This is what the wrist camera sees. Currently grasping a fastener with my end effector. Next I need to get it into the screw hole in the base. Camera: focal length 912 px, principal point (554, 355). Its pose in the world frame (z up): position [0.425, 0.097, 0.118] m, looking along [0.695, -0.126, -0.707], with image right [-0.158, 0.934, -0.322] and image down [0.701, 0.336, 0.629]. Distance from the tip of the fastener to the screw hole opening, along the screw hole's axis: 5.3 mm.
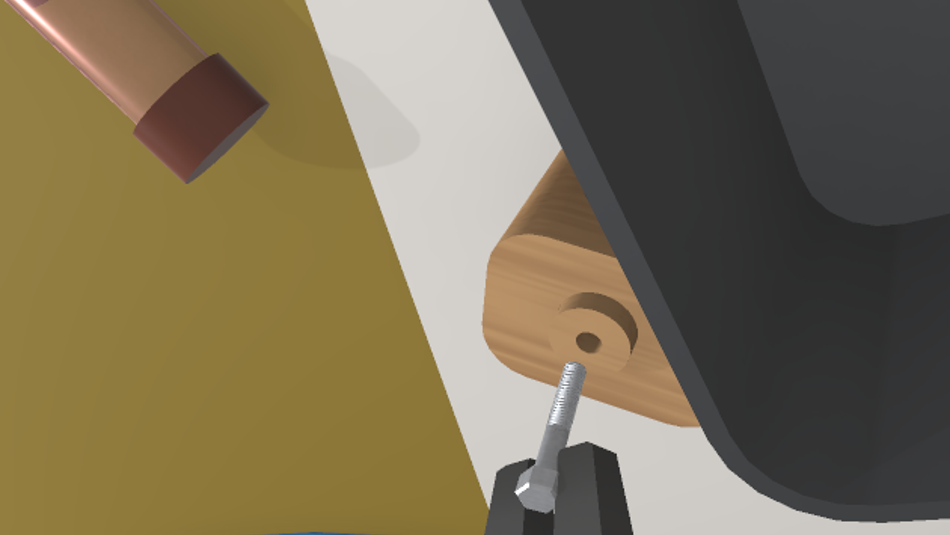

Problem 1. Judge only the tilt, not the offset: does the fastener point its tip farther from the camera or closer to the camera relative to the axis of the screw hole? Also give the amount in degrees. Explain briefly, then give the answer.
If it were straight, the fastener would be seen about 45° from end-on
It's seen about 46° from end-on
Its back end leans 46 - 45 = 1° farther from the camera, so its tip points closer to the camera
So: Closer, 1 deg

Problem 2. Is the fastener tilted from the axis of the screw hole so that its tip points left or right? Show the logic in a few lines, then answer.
Tip at (575, 369)
20 mm back along its center line: (539, 492)
If it were straight, that would be at (520, 484)
The difference has a component of 21.4 px right
At about 8.97 px/mm, that's 21.4 / 8.97 = 2.4 mm
Its back end leans asin(2.4 / 20) = 7° that way, so its tip points left
So: Left

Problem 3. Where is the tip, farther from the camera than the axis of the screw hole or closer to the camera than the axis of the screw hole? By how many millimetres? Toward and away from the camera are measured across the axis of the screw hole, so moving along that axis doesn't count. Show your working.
Tip at (575, 369), screw hole at (589, 343)
Gap along the axis ≈ 5.3 mm
Pushed straight in, it lands at (587, 343)
Its miss has a component of 1.3 px farther from the camera
Scale that way ≈ 5.55 px/mm
Offset = 1.3 / 5.55 = 0.2 mm
So: Farther, 0.2 mm

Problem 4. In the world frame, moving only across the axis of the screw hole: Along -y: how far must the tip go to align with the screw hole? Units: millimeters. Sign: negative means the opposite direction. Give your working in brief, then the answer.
Move right ≈ 0.1 mm, along [0.14, 0.99, 0.00]
Move farther from the camera ≈ -0.2 mm, along [0.99, -0.14, 0.00]
y: 0.1 × 0.99 + -0.2 × -0.14 = 0.1 mm
So: -0.1

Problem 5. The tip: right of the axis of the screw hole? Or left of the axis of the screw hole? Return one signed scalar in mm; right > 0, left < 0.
-0.1

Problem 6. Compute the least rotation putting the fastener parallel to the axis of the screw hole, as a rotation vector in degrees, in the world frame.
[7, -1, 0]

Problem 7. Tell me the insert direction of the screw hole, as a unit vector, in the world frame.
[0.00, 0.00, -1.00]

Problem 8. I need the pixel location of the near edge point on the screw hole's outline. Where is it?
(593, 333)

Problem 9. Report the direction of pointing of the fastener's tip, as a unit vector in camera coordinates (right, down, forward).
[0.21, -0.68, 0.70]

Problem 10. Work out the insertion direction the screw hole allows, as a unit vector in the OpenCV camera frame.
[0.32, -0.63, 0.71]

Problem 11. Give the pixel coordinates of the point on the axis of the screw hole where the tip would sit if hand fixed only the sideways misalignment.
(576, 368)
